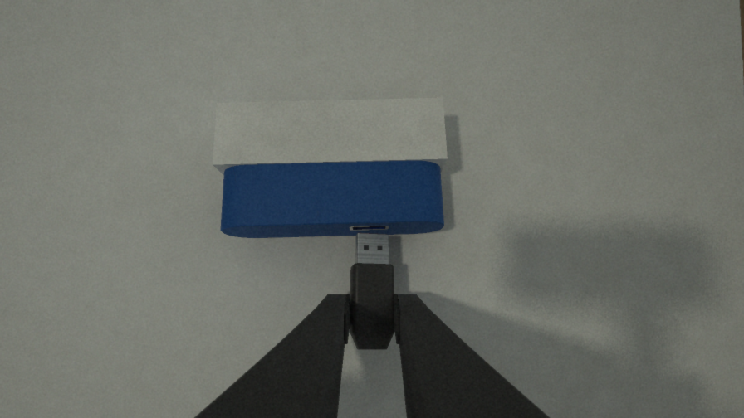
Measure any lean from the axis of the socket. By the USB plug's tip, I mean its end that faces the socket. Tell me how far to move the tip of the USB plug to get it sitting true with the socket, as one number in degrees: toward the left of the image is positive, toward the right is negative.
2°

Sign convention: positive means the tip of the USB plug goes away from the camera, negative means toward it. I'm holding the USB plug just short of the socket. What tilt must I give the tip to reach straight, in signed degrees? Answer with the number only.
-3

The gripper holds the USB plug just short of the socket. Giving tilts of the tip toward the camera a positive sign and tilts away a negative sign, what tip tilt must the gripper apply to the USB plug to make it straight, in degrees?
+3°

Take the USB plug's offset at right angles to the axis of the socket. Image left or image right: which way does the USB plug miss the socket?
Image right

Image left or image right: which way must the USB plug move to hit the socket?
Image left

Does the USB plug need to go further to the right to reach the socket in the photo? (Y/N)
N
